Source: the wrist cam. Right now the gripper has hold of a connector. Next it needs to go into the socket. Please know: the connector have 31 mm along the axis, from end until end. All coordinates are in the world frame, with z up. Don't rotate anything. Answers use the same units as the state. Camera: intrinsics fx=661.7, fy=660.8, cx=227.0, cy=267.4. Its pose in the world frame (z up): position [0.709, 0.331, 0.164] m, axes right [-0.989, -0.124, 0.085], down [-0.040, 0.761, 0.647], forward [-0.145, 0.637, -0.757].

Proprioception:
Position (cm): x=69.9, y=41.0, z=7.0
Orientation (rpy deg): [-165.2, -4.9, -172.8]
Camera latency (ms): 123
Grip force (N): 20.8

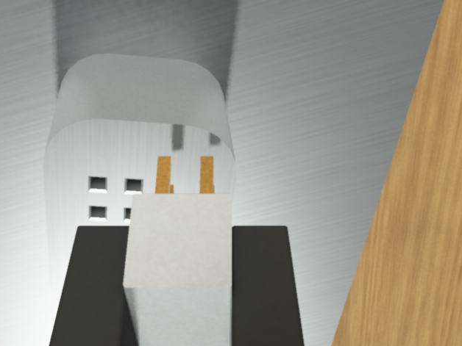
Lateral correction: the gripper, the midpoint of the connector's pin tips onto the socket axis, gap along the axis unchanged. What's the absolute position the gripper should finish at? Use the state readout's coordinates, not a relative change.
x=71.4, y=42.9, z=7.0

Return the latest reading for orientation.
[-165.2, -4.9, -172.8]

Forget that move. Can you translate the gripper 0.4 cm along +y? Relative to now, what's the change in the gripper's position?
x=0.0, y=0.4, z=0.0
